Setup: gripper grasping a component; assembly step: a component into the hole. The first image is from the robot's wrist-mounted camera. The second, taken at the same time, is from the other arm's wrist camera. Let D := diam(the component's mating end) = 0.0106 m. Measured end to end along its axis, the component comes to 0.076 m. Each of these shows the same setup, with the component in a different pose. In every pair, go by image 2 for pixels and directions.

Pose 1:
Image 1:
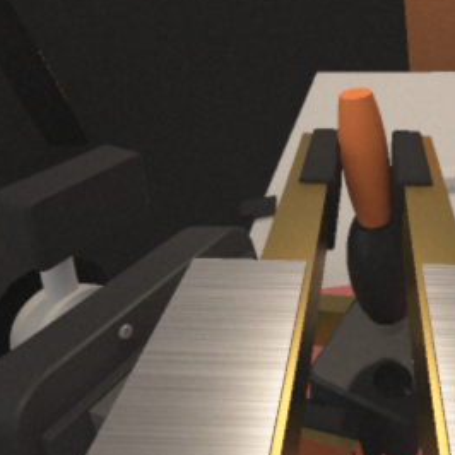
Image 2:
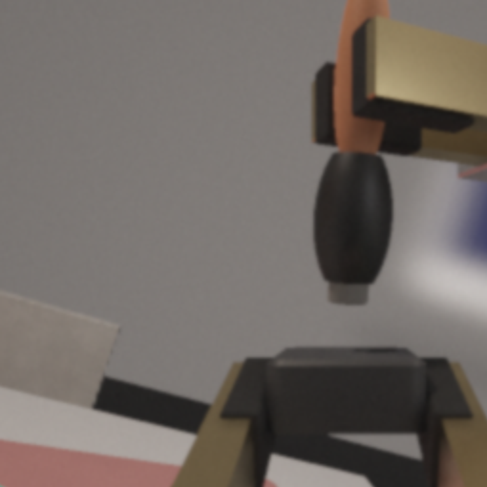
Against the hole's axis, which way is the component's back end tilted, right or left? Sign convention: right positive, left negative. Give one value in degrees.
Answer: 4

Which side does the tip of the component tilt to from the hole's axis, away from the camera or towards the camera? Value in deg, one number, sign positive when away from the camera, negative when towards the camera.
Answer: 8
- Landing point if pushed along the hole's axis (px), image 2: x=347, y=351

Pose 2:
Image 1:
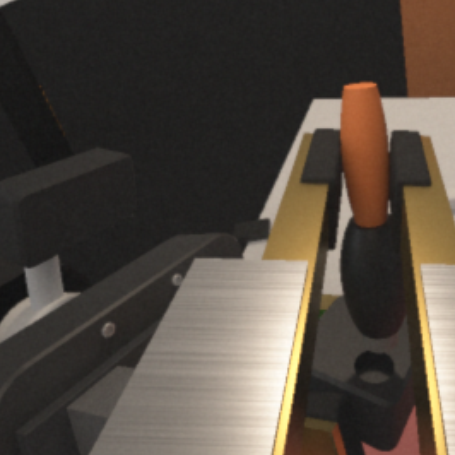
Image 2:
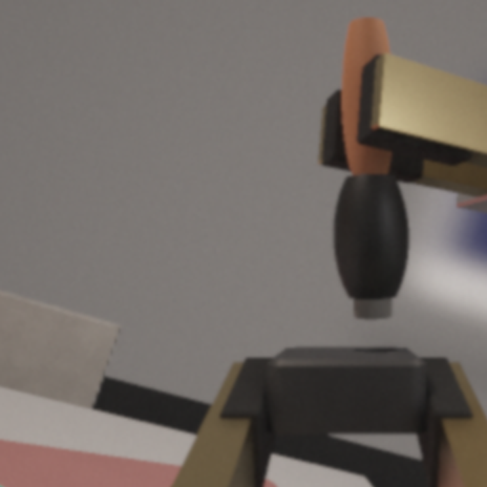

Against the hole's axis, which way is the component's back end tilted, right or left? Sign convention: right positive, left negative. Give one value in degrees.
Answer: -1

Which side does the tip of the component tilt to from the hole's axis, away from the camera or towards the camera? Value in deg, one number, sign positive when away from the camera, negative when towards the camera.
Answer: 7
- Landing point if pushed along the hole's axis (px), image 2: x=373, y=349
